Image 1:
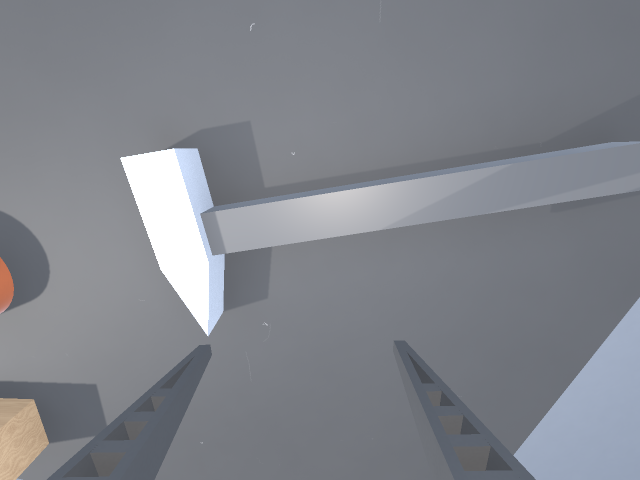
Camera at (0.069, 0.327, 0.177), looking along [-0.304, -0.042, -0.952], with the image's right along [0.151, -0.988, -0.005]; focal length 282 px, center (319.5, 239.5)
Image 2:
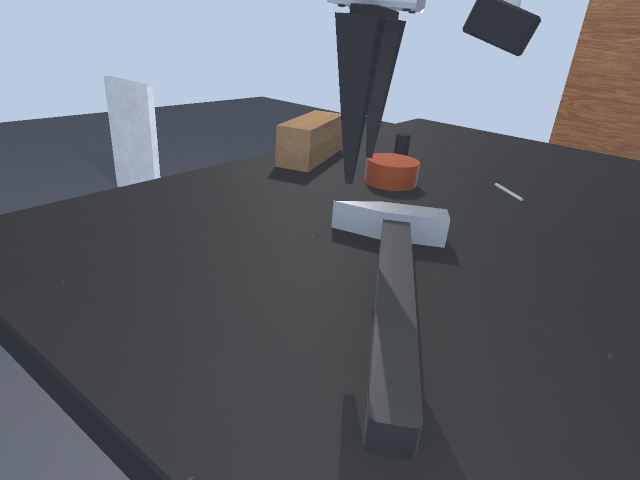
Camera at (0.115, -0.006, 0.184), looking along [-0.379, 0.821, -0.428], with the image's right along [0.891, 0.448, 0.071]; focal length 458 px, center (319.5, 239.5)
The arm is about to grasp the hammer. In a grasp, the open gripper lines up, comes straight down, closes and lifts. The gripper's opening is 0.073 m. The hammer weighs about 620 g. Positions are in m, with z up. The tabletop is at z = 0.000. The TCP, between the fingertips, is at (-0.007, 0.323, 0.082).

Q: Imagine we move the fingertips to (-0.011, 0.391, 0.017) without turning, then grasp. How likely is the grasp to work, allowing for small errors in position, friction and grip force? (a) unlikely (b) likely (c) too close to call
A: c

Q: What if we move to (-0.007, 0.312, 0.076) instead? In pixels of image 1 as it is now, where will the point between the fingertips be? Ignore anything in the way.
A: (329, 340)

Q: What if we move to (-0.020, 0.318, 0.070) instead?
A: (311, 353)

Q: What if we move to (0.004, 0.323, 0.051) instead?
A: (309, 286)
